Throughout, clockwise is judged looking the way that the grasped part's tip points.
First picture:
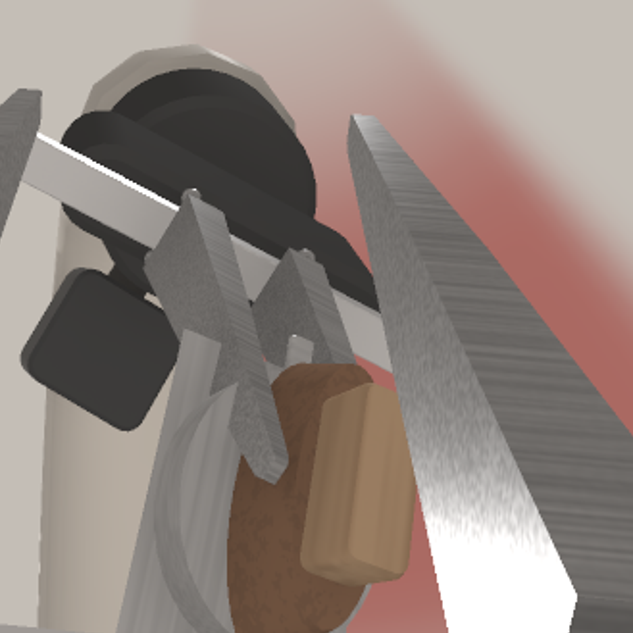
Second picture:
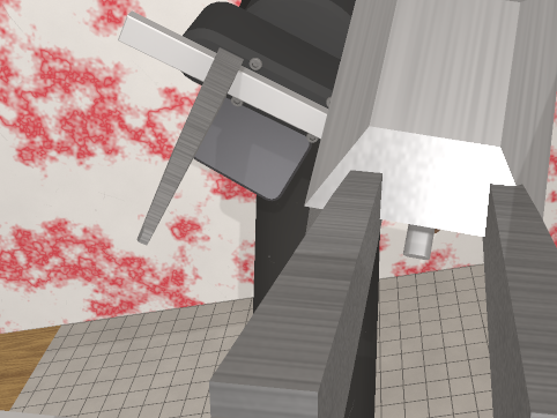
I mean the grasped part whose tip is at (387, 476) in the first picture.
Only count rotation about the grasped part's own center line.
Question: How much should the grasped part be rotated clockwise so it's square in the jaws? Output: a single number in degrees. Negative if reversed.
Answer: -5.1

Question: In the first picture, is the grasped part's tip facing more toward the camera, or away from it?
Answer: toward
